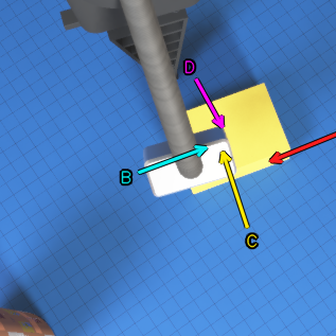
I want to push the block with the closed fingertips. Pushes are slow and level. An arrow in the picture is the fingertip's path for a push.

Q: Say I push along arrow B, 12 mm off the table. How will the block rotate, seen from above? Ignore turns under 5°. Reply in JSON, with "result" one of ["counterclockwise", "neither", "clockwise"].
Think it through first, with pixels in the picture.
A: The push goes from [139, 172] to [205, 148].
In the picture, it goes mostly right.
The center of mass is at [228, 139].
The push's line passes through the center of mass.
Pushing right, through the center of mass, slides it with almost no turn.
Answer: {"result": "neither"}
